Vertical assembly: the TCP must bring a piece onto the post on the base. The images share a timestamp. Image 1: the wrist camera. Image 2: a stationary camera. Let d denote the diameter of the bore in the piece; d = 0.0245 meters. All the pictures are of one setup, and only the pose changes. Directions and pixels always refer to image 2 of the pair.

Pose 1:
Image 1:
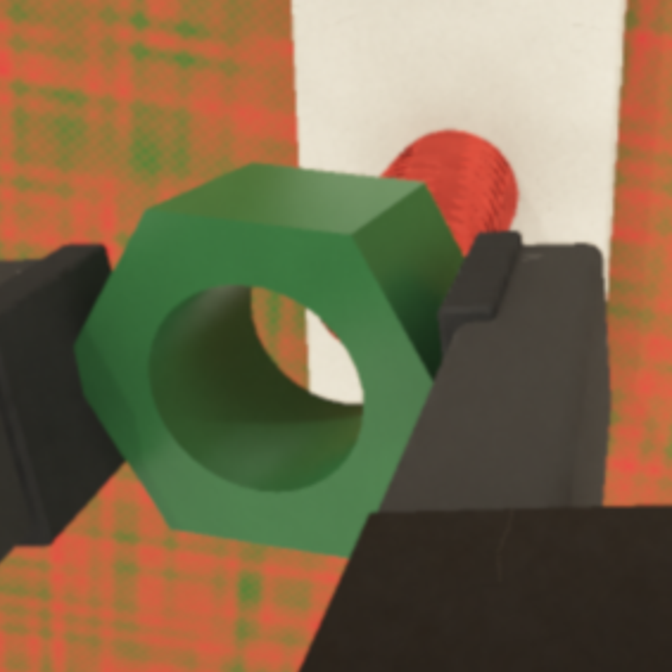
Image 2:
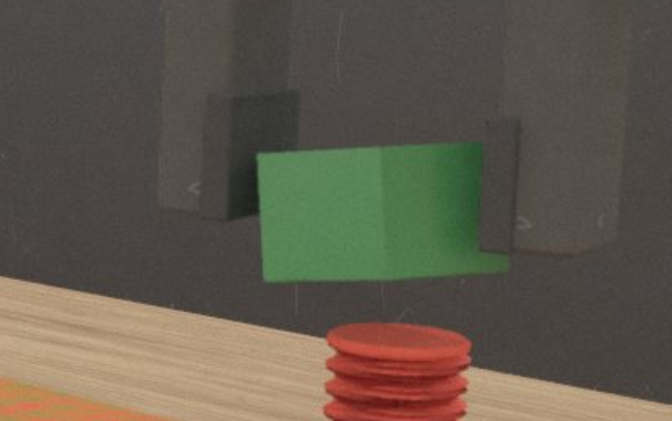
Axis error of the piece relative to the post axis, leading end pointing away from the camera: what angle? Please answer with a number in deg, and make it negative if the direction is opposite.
-6

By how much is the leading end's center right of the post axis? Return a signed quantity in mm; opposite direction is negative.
-3
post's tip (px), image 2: (398, 335)
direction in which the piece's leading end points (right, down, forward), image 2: [0.05, 1.00, 0.02]

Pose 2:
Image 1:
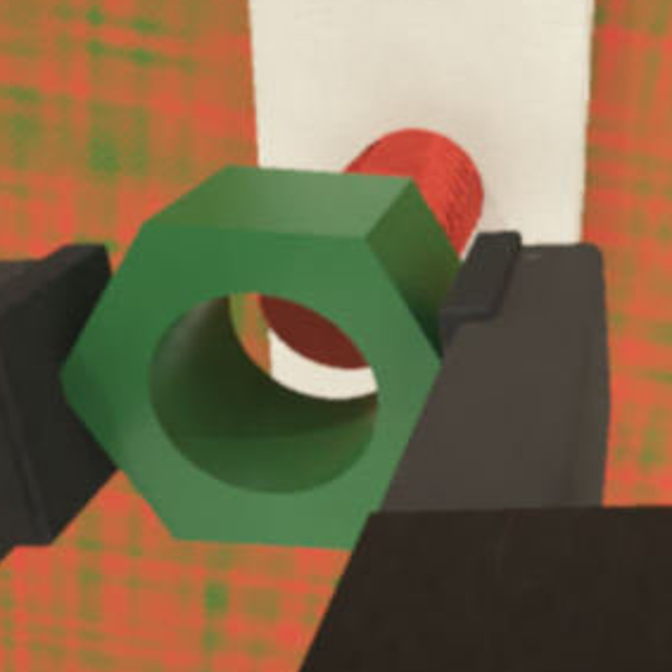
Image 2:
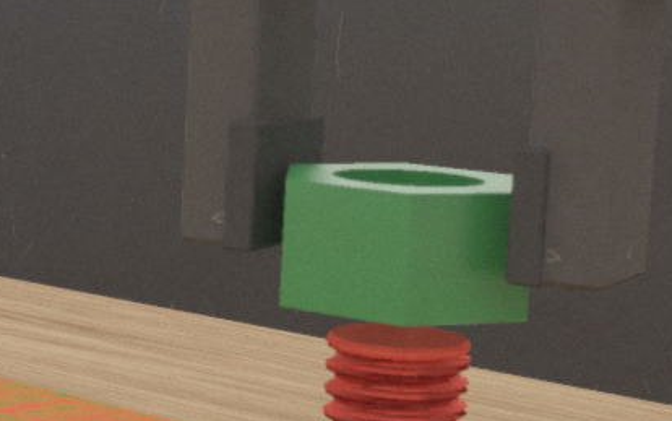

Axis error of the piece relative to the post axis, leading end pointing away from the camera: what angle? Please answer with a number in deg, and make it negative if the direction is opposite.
0

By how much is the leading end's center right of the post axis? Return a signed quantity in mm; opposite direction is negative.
0
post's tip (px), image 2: (398, 335)
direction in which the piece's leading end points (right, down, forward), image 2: [-0.04, 0.99, 0.13]

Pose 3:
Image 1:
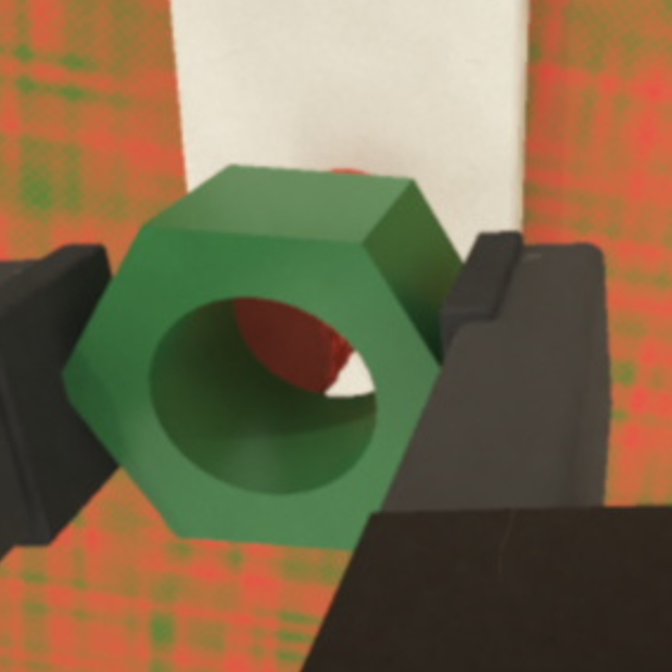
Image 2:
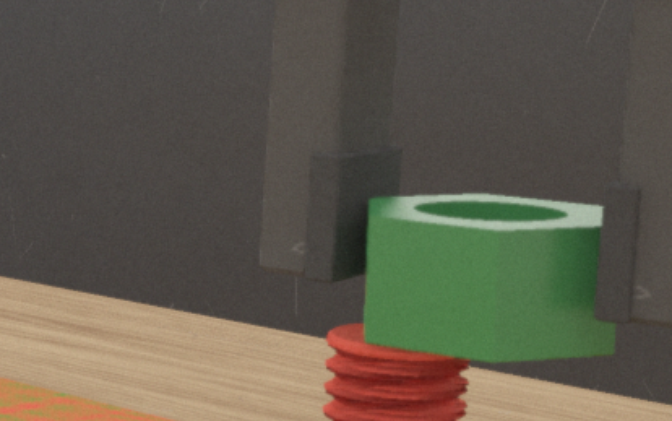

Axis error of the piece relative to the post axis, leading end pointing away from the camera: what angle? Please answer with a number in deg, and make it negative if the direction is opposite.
0

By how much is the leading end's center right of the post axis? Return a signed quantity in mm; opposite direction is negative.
14
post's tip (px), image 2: (398, 335)
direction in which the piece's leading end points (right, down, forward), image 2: [-0.02, 0.99, 0.14]
